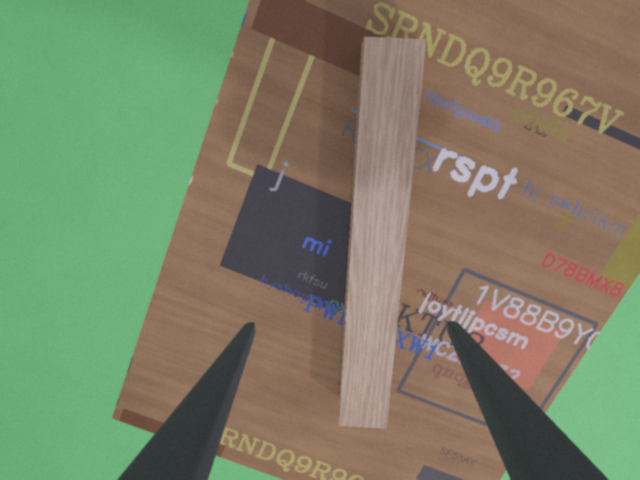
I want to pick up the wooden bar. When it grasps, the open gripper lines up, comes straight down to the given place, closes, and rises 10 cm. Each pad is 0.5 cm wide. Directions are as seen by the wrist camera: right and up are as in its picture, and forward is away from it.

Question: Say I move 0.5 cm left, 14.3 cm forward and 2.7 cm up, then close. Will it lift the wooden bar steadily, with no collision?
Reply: No

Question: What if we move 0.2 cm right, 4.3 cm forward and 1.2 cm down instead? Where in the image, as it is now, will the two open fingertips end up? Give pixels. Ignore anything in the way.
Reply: [274, 336] and [422, 335]
